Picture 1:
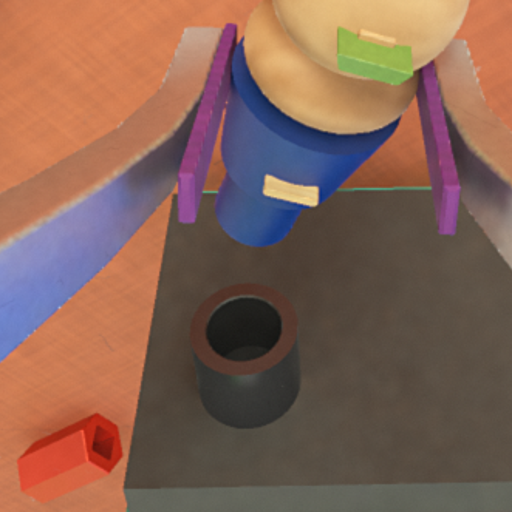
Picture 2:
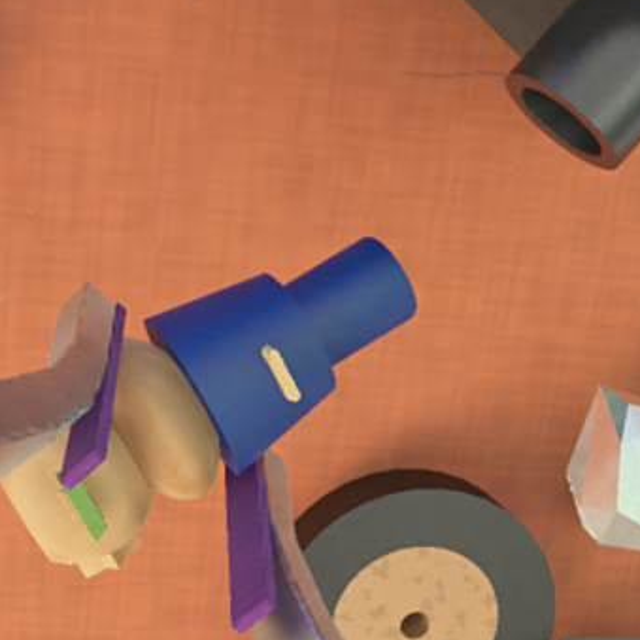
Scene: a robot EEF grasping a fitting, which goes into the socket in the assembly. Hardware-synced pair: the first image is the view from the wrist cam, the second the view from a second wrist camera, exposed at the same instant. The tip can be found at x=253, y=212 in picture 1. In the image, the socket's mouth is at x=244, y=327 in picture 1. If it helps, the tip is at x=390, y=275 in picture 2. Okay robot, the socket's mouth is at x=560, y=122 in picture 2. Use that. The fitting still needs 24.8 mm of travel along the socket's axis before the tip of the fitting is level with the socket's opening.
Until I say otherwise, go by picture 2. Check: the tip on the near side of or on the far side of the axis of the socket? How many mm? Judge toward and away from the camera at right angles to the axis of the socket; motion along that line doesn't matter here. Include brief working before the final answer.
Picture 2: tip at x=390, y=275, socket at x=560, y=122
Picture 1: tip at x=253, y=212, socket at x=244, y=327
Let g be the gap along the axis, d the offset away from picture 2's camera, and s the offset to the right in picture 2
s ≈ -2.6 mm
In picture 2 it looks 23.7 mm out along the axis: 0.97 g + 0.25 d = 23.7
In picture 1 it looks 14.2 mm out along the axis: 0.59 g + 0.79 d - 0.16 s = 14.2
Solving: g = 24.7 mm, d = -1.0 mm
Answer: Near side, 1.0 mm

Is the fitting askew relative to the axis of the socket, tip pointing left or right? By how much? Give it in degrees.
Right, 16°

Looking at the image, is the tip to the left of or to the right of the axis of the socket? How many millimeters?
Left, 2.6 mm

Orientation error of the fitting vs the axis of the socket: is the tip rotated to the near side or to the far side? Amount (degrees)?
Far side, 14°

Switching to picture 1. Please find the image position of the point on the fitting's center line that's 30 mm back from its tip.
x=328, y=63

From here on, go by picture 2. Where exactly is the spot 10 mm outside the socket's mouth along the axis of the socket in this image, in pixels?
x=497, y=192

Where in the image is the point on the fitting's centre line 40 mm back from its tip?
x=91, y=457

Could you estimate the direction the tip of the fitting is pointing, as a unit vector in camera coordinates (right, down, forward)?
[0.85, -0.52, 0.05]

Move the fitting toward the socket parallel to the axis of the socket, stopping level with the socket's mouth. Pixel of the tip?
x=544, y=105

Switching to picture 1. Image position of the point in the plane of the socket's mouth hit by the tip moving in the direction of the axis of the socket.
x=263, y=327
